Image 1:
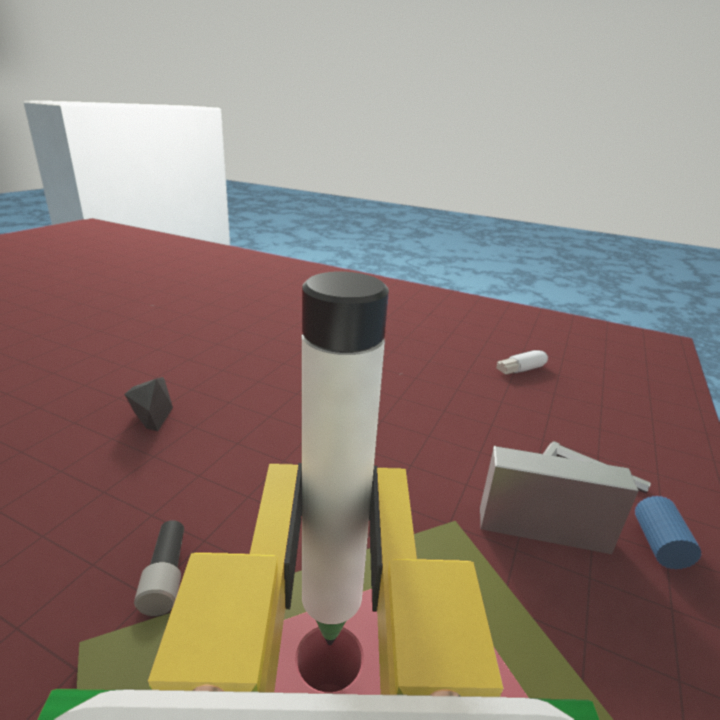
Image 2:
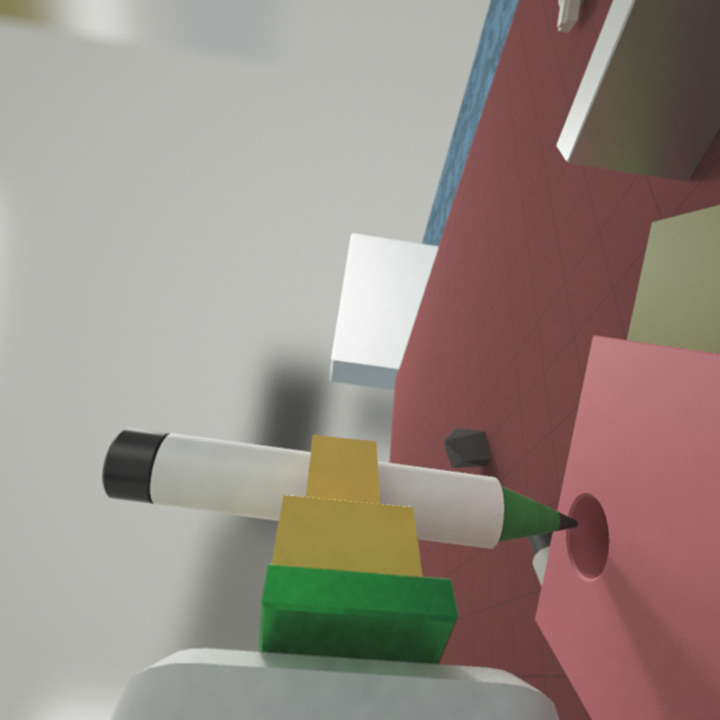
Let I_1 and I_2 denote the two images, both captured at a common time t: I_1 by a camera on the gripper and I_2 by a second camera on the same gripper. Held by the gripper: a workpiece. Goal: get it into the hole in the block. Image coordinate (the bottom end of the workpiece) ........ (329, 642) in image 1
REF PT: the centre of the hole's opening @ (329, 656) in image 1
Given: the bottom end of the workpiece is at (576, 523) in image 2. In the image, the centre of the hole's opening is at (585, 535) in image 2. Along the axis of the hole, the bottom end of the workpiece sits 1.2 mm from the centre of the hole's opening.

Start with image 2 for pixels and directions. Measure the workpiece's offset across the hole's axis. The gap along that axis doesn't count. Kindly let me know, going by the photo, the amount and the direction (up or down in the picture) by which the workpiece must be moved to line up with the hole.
Down, 3 mm
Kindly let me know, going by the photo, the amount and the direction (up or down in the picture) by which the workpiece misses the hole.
Up, 3 mm
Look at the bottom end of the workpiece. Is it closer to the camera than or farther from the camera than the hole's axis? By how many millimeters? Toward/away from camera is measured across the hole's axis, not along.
Farther, 3 mm
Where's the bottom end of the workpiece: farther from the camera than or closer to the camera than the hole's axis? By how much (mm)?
Farther, 3 mm
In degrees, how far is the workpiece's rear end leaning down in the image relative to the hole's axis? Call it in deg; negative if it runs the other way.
0
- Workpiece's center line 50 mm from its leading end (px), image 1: (334, 536)
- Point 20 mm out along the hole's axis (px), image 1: (331, 618)
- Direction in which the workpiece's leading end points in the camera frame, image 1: [-0.06, 0.88, 0.46]
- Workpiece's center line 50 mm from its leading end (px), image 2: (398, 499)
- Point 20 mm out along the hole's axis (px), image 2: (513, 526)
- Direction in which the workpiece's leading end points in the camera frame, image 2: [0.99, 0.14, 0.03]
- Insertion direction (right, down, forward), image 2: [0.99, 0.14, 0.03]
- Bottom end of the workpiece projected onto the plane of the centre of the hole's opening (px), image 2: (580, 524)
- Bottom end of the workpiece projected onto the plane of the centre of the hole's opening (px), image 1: (329, 644)
